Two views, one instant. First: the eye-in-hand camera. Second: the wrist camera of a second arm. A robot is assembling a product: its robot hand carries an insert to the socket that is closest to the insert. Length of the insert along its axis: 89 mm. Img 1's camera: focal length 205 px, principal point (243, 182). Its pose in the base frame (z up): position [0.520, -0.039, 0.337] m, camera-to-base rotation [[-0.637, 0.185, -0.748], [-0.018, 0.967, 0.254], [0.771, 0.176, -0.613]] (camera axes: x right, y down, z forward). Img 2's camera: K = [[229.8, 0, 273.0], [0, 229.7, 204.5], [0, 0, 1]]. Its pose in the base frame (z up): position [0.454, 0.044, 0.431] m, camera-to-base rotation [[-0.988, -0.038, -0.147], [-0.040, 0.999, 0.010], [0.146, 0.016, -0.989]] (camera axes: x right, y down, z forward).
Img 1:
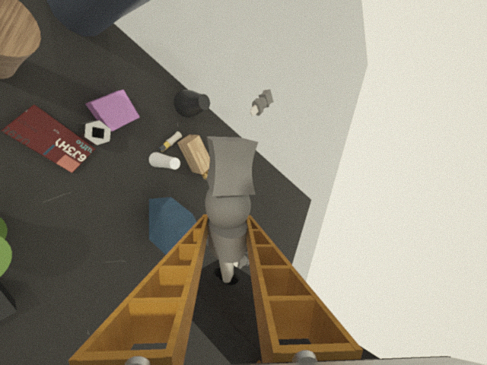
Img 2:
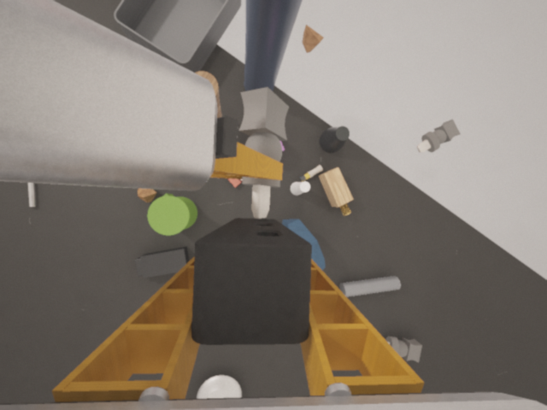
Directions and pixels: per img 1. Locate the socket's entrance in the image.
(225, 274)
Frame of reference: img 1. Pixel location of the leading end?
(225, 275)
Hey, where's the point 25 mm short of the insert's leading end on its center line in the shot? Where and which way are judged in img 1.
(226, 242)
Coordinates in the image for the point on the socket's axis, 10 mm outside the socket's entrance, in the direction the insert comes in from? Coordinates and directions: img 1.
(224, 262)
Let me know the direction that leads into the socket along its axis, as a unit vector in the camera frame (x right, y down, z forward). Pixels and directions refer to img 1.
[0.00, 0.97, 0.24]
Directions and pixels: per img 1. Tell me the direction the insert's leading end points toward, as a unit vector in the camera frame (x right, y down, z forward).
[-0.05, 0.96, 0.26]
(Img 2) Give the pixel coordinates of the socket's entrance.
(262, 219)
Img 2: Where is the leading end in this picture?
(260, 217)
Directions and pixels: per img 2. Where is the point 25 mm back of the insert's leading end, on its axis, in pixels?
(261, 185)
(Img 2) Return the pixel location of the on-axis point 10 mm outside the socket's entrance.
(262, 207)
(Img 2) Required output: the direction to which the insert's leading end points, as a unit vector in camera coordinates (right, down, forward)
[-0.05, 1.00, 0.04]
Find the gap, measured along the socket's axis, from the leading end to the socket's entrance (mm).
2
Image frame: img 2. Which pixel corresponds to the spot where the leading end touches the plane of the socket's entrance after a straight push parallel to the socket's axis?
(260, 219)
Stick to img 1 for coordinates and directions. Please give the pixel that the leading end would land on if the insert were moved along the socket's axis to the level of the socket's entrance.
(225, 277)
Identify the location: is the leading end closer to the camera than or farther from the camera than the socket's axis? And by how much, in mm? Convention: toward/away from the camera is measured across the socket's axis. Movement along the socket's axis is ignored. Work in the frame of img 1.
3 mm closer
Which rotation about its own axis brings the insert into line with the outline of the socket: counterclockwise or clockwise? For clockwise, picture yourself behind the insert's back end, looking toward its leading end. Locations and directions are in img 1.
Counterclockwise
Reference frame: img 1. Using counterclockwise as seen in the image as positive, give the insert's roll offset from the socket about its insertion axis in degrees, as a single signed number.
-32
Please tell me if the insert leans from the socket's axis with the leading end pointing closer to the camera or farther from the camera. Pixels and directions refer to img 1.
Farther
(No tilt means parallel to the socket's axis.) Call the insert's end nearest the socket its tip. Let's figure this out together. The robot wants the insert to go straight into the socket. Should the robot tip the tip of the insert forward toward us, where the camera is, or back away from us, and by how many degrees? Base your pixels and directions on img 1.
Forward toward us, 2 degrees.
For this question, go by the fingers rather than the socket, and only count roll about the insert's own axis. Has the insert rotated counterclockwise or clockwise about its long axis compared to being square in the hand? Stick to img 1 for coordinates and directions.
Counterclockwise
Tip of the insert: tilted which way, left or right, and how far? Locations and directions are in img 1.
2° to the left
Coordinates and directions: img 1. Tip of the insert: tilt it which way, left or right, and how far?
2° to the right
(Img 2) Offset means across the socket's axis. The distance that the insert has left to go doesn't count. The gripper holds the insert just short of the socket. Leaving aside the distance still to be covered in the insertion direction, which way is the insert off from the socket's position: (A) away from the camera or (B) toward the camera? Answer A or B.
B
